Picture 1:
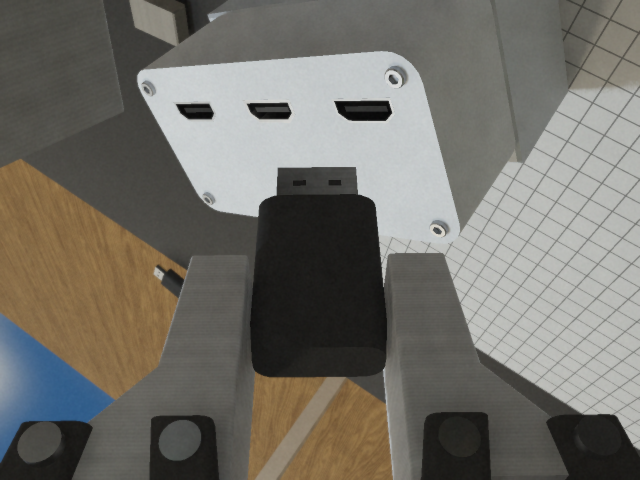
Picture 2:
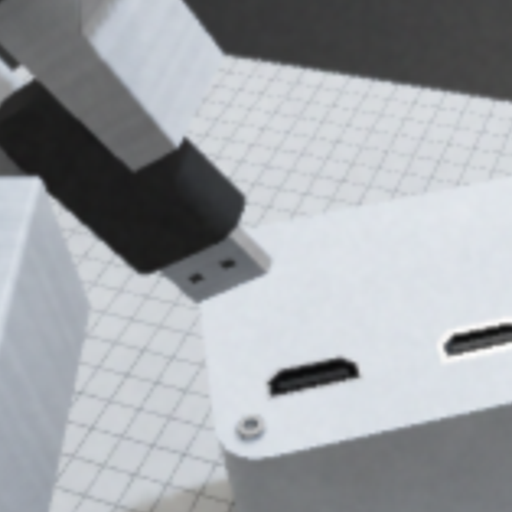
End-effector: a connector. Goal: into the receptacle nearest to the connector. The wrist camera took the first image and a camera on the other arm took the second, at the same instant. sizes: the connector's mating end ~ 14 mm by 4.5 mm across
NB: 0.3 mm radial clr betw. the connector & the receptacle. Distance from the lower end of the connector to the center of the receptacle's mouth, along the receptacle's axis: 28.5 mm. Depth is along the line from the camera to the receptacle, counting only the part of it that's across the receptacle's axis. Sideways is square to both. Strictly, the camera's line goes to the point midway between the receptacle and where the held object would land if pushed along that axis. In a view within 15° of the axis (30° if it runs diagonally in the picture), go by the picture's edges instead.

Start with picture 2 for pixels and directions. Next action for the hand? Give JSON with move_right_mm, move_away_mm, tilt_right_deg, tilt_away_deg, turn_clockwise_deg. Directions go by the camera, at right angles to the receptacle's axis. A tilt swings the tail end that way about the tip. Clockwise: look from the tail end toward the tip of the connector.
{"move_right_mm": 8.5, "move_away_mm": 3.7, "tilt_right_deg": 31, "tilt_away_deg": -14, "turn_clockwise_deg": -23}
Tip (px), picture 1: (317, 175)
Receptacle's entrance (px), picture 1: (363, 110)
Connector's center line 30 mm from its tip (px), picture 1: (318, 313)
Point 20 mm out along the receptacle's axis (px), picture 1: (313, 163)
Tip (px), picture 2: (236, 278)
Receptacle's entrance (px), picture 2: (313, 375)
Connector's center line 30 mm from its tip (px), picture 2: (83, 133)
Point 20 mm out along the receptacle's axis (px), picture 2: (299, 289)
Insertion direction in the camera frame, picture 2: [0.06, 0.77, 0.64]
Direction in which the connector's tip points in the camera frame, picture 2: [0.59, 0.67, 0.44]
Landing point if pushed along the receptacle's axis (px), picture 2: (263, 405)
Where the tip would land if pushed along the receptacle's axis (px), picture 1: (392, 95)
